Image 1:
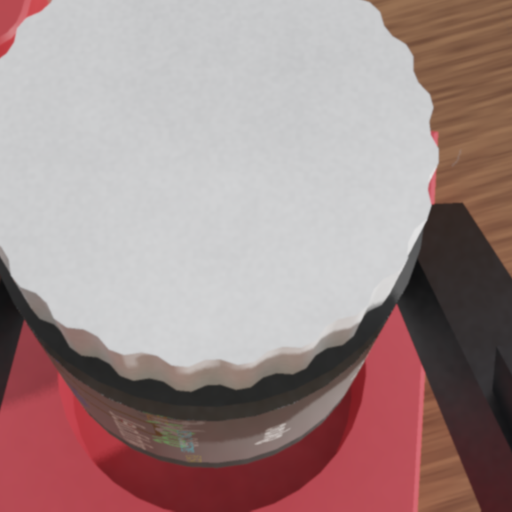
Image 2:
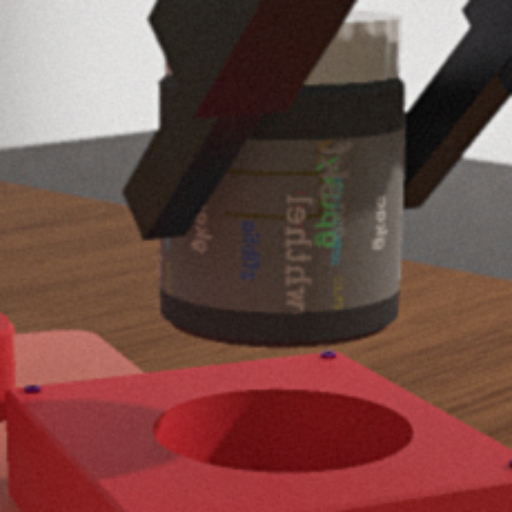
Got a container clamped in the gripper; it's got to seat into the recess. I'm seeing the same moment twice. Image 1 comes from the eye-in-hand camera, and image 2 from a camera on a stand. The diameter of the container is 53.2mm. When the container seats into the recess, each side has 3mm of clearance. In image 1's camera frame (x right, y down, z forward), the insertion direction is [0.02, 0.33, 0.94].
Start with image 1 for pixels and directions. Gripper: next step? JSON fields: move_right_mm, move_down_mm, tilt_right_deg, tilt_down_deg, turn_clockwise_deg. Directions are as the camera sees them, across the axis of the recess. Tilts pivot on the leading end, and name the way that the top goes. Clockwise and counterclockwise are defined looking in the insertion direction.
{"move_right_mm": 0.2, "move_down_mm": 2.1, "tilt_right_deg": 0, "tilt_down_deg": 0, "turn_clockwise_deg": 0}
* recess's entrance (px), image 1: (210, 357)
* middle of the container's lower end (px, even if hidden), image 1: (208, 310)
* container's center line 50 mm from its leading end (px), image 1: (205, 196)
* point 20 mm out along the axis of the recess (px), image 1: (210, 330)
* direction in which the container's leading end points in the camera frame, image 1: [0.03, 0.34, 0.94]
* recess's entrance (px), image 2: (283, 427)
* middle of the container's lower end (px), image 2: (279, 318)
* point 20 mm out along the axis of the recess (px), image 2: (284, 342)
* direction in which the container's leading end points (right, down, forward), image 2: [-0.01, 0.96, 0.27]
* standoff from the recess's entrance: 25.2 mm
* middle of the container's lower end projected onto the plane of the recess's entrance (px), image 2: (277, 425)
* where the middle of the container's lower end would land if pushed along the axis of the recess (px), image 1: (209, 346)
